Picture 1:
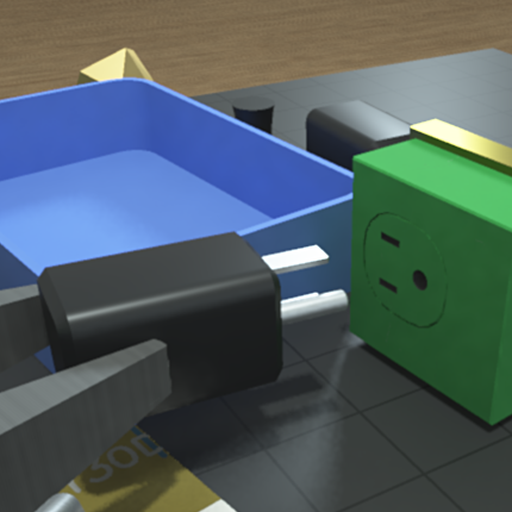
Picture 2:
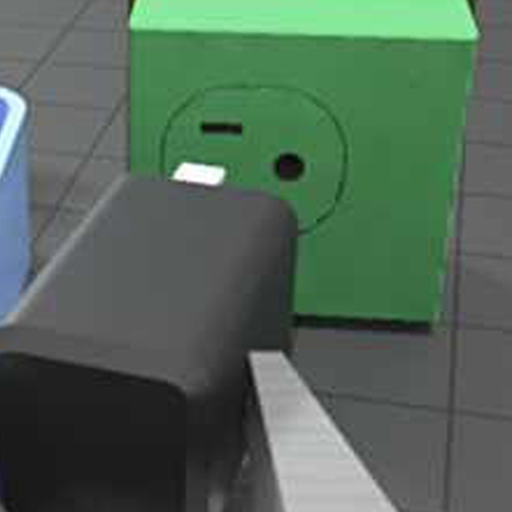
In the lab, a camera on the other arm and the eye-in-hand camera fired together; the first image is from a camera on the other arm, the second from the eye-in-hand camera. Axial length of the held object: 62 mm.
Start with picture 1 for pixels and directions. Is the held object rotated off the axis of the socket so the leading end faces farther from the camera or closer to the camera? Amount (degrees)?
Closer, 10 deg
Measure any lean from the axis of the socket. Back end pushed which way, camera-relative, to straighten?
Toward the camera.
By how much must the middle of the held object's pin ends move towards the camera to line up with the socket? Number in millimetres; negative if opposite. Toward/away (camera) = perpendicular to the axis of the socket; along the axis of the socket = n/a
0.6
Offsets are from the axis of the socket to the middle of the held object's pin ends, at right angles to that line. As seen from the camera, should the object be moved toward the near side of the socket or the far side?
near
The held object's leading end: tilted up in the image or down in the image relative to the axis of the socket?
Down
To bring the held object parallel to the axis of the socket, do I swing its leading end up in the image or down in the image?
Up
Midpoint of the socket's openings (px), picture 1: x=403, y=270
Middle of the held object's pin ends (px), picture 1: x=333, y=287
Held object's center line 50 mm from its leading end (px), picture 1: x=116, y=337
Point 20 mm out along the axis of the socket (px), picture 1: x=339, y=296
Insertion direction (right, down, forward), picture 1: [0.76, -0.34, 0.55]
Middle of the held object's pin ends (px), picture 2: x=236, y=214
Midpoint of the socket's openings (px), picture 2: x=252, y=165
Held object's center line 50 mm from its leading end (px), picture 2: x=126, y=396
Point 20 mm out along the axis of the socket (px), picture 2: x=248, y=222
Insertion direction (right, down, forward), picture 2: [0.13, -0.51, 0.85]
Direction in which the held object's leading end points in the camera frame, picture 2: [0.35, -0.48, 0.80]
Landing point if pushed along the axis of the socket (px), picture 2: x=240, y=156
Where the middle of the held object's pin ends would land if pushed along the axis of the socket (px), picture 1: x=398, y=262
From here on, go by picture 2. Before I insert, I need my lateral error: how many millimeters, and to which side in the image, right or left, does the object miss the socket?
1.9 mm, left
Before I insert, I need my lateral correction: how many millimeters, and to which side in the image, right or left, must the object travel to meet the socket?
1.9 mm, right
